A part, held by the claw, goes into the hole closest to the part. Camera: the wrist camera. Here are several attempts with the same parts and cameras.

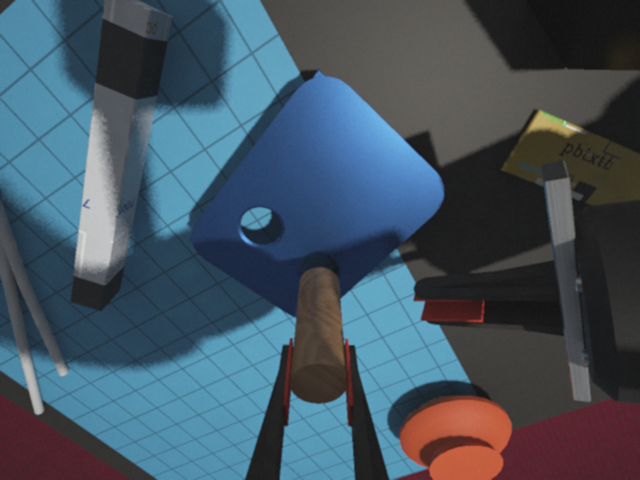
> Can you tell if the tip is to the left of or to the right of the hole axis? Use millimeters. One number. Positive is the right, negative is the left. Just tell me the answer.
0.0

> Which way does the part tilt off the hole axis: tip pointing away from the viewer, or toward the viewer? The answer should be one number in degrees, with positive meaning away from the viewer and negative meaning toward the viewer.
0

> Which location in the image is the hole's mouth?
(319, 270)

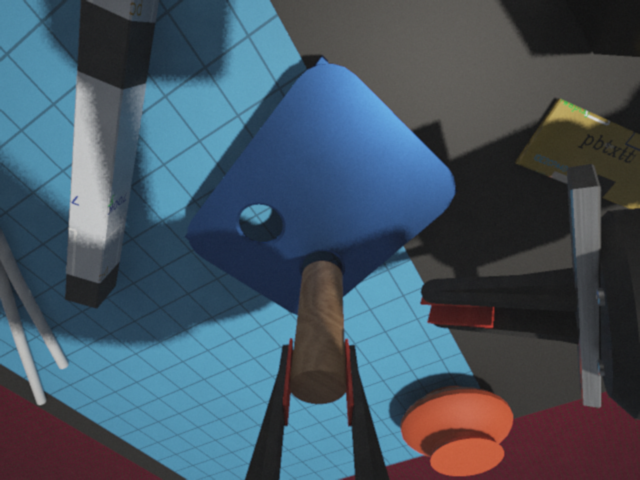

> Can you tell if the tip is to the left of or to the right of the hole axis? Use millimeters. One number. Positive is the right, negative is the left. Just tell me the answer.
0.0

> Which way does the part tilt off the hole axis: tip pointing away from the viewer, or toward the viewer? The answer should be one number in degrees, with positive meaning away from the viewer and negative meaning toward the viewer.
-2

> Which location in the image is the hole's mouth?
(322, 268)
